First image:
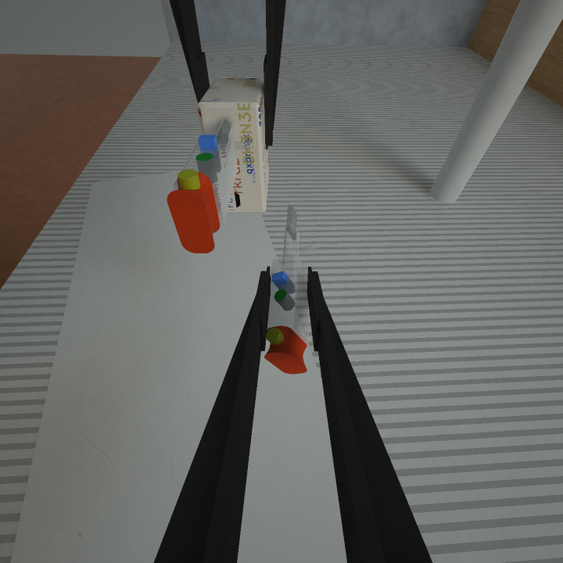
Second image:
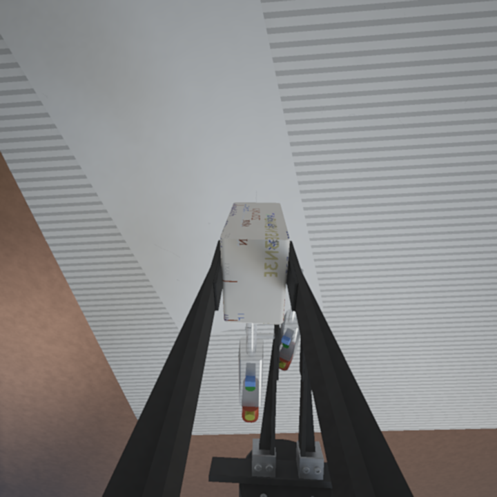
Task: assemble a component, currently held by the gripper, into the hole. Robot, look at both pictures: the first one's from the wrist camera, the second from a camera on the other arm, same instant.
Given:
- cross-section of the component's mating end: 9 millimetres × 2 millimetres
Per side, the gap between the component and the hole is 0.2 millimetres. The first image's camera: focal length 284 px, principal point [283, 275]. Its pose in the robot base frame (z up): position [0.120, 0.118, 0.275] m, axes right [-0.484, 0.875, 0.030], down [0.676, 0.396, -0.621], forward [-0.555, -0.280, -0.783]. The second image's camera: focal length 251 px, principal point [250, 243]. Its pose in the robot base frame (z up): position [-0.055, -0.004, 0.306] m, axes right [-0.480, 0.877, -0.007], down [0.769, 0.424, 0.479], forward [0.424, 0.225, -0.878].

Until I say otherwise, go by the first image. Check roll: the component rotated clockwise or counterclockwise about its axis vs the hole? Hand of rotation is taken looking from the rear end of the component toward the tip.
counterclockwise
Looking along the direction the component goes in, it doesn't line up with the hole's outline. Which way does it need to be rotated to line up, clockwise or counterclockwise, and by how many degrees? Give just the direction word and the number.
clockwise 26
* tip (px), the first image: [293, 210]
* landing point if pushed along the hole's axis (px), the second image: [301, 270]
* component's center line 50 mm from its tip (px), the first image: [289, 286]
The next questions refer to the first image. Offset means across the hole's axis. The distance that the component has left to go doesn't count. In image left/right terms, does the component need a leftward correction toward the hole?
Yes
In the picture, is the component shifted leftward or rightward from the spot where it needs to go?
It's shifted rightward.
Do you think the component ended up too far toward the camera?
No
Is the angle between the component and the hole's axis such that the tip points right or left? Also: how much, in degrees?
right, 1 deg
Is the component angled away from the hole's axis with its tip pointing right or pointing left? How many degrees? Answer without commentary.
right, 1 deg
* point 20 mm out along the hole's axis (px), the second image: [253, 300]
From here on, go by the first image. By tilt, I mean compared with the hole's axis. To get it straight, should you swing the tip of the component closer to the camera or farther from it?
farther
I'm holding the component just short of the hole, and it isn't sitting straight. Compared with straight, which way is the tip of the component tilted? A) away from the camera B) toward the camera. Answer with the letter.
B
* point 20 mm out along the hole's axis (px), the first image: [232, 222]
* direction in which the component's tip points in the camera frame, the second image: [0.04, -0.87, -0.49]
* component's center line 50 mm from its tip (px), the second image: [291, 328]
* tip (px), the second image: [300, 272]
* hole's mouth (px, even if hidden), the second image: [253, 273]
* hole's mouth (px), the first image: [237, 200]
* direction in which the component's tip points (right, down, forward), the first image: [0.05, -0.79, 0.61]
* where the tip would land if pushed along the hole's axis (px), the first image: [293, 208]
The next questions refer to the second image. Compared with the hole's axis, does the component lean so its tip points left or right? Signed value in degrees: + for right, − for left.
3
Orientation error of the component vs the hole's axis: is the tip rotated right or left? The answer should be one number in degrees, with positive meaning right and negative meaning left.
3
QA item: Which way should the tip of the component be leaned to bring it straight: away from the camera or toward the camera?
The tip should be leaned 5° away from the camera.
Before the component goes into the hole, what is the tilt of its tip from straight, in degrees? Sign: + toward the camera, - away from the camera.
+5°
